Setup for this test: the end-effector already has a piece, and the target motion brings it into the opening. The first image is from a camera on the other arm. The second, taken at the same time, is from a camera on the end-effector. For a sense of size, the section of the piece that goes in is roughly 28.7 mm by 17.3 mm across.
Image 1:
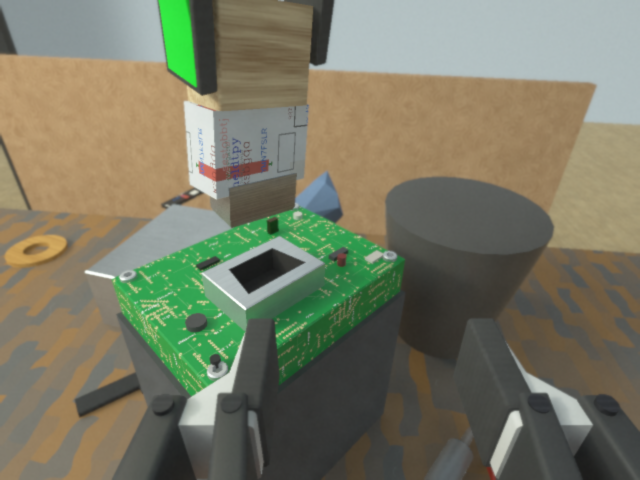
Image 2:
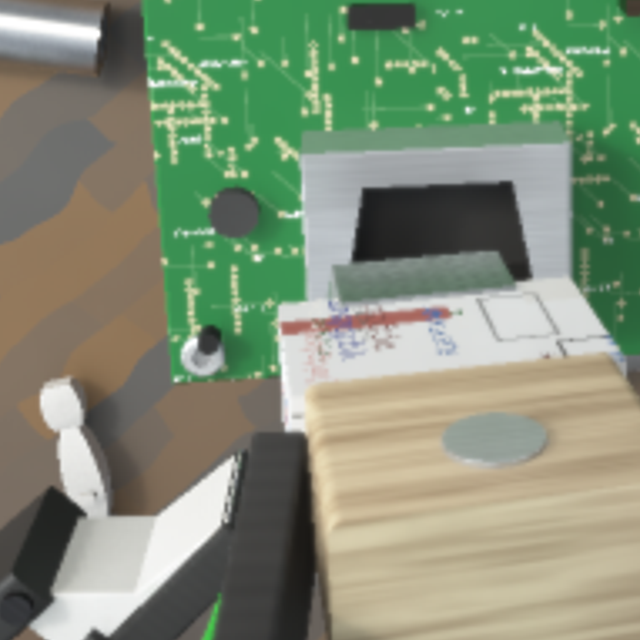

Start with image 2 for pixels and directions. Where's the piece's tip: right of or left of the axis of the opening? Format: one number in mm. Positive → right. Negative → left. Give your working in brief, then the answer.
Tip at (415, 314), opening at (439, 240)
Gap along the axis ≈ 28.3 mm
Pushed straight in, it lands at (408, 240)
Its miss has a component of 30.8 px left
Scale that way ≈ 6.5 px/mm
Offset = 30.8 / 6.5 = 4.7 mm
Answer: -4.7

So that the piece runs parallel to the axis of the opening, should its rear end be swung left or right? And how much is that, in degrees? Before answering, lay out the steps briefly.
Tip at (415, 314)
50 mm back along its center line: (484, 498)
If it were straight, that would be at (435, 511)
The difference has a component of 50.5 px right
At about 9.72 px/mm, that's 50.5 / 9.72 = 5.2 mm
Its rear end leans asin(5.2 / 50) = 6° that way, so its tip points left
Answer: 6 degrees left

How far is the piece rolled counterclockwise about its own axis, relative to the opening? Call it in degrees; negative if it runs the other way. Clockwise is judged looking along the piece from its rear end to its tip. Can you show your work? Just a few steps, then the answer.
Across its tip, its midline runs from (316, 324) to (511, 305)
Matched to the opening, that would run from (316, 324) to (511, 305)
So it's rolled about 0°
Answer: 0

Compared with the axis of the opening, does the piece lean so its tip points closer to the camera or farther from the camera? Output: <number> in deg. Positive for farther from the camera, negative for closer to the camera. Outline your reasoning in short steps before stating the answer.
If it were straight, the piece would be seen about 24° from end-on
It's seen about 24° from end-on
Its rear end leans 24 - 24 = 0°
Answer: 0

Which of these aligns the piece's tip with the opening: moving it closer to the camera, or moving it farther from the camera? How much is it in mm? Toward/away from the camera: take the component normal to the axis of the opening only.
0.7 mm farther

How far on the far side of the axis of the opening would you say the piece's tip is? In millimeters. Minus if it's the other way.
-0.7
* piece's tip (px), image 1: (250, 210)
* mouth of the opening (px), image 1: (264, 267)
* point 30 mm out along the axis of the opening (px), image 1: (260, 202)
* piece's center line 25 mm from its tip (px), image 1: (250, 142)
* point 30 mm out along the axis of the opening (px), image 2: (451, 319)
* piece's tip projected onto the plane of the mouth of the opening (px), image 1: (254, 272)

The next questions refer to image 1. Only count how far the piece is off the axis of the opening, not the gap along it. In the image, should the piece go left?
No

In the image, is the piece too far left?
Yes
